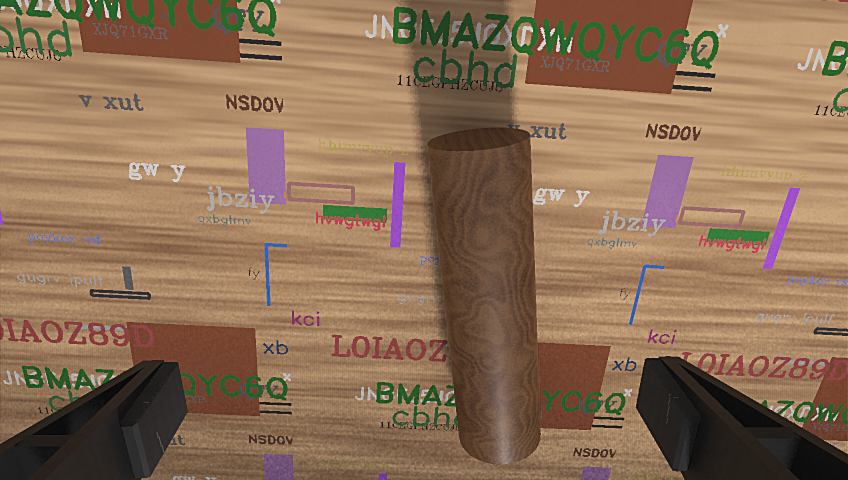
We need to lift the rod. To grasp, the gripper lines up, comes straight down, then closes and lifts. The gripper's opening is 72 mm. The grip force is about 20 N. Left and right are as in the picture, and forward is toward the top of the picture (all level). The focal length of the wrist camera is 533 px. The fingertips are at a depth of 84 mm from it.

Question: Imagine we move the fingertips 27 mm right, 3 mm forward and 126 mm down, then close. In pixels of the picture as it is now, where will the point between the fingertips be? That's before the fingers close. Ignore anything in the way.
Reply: (483, 166)

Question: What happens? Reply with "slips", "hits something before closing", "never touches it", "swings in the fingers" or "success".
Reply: slips
